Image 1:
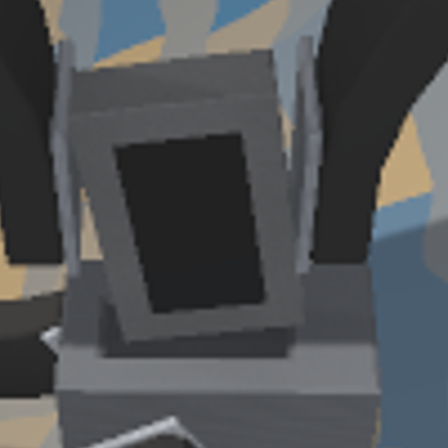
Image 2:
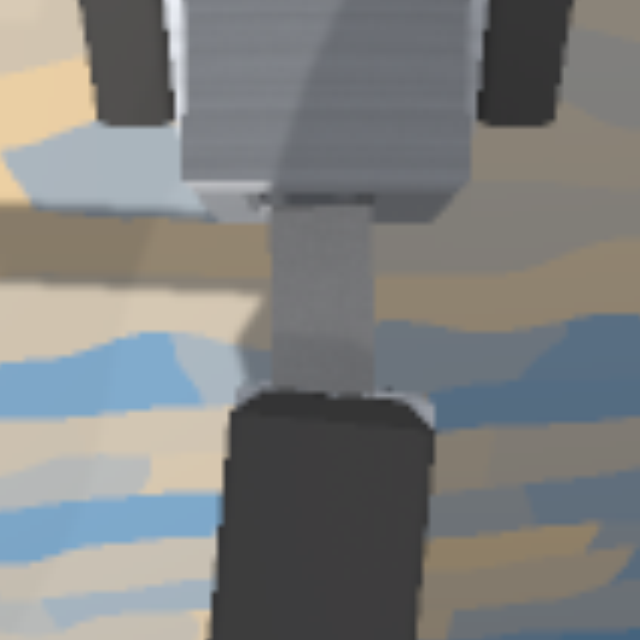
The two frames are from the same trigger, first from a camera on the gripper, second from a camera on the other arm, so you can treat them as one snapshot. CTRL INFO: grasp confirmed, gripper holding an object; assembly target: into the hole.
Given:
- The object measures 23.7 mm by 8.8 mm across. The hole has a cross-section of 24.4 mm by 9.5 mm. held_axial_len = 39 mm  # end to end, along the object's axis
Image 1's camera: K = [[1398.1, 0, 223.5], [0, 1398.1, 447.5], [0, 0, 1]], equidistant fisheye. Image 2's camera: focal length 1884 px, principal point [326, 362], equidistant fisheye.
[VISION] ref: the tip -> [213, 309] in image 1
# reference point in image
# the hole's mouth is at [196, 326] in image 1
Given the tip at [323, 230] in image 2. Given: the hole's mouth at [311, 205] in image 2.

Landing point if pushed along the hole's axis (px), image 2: [323, 207]

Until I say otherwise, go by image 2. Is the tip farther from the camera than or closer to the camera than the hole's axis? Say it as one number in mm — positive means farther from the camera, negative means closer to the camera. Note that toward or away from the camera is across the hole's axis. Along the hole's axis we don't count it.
+2.2
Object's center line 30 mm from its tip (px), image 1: [181, 138]
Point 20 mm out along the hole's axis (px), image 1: [197, 220]
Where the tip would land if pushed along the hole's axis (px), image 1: [213, 320]
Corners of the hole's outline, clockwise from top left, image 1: [107, 299], [287, 301], [289, 355], [103, 353]

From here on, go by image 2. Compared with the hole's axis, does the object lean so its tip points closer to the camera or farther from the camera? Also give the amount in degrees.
Farther, 7.9°

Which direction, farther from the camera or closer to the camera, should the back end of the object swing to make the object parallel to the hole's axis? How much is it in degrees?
Farther, 7.9°
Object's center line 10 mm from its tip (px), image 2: [325, 336]
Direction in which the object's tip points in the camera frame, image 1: [0.12, 0.60, 0.79]
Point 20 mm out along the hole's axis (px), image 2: [311, 423]
